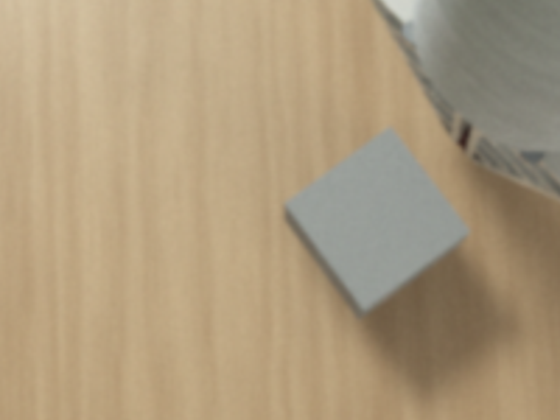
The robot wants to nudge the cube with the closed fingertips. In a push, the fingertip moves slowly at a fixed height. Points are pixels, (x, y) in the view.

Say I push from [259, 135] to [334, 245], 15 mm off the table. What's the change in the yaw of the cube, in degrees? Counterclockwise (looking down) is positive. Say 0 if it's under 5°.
32

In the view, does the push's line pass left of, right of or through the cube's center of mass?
Left of it

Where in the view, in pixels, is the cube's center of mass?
[374, 225]
